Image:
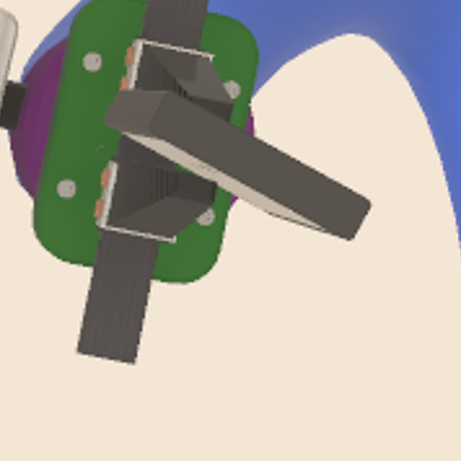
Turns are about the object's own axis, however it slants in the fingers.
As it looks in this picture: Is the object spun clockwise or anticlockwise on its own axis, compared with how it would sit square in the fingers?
Clockwise
